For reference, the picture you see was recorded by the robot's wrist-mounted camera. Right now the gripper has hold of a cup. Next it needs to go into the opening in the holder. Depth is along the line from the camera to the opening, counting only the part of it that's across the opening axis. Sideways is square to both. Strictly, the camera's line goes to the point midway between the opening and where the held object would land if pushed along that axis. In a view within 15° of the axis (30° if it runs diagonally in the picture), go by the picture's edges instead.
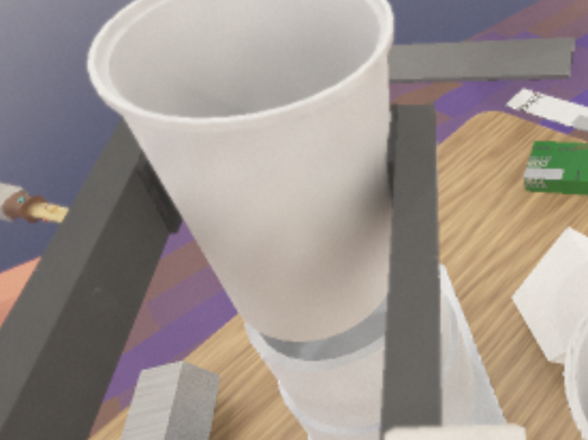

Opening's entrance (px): [337, 283]
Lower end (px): [314, 267]
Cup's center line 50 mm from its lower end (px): [274, 125]
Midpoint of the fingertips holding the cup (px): [290, 140]
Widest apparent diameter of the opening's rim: 178 px
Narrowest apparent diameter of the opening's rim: 125 px
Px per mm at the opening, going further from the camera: 2.5
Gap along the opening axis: 12.7 mm
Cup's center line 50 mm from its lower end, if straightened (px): [237, 119]
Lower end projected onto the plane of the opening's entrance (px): [330, 296]

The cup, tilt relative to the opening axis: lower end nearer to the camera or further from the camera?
Further

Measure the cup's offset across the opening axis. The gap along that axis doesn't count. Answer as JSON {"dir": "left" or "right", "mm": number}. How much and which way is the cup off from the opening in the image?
{"dir": "left", "mm": 3.5}

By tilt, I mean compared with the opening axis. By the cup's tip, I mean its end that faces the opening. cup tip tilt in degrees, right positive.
-7

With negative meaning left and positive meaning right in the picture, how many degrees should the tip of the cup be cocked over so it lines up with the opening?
7°

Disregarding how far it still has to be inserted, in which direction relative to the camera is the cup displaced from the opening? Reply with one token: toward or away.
toward

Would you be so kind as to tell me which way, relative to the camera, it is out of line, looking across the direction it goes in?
Toward the camera
